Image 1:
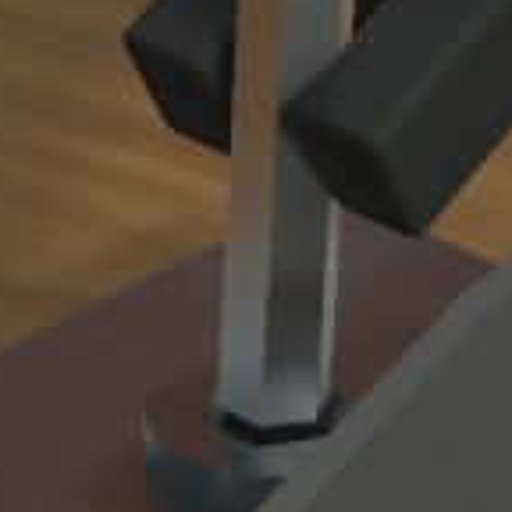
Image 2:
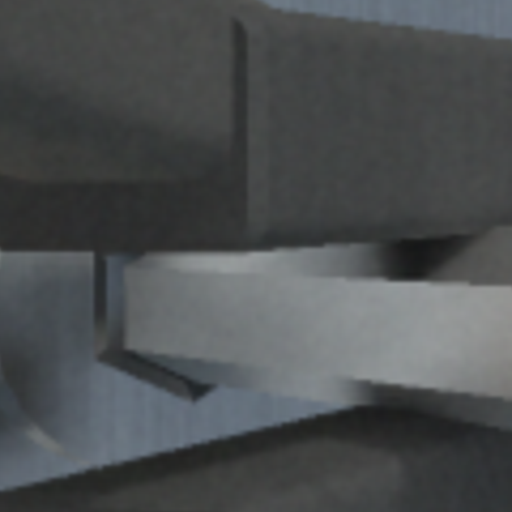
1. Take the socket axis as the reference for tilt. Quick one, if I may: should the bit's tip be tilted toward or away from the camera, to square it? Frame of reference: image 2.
Toward
